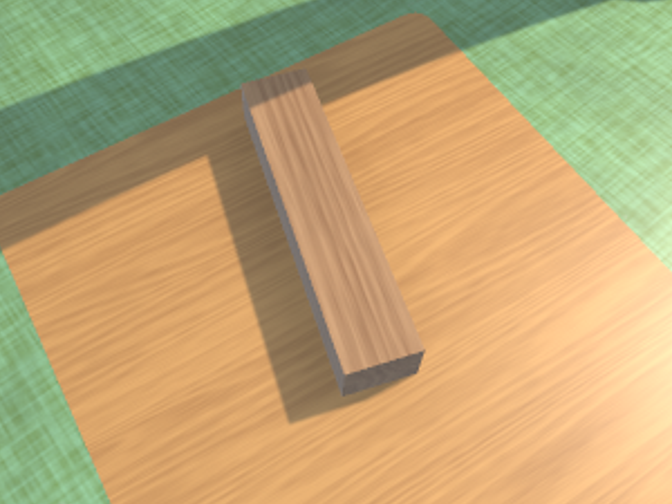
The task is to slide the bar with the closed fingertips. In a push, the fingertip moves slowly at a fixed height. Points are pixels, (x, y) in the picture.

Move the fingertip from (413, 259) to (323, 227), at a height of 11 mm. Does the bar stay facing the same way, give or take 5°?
No
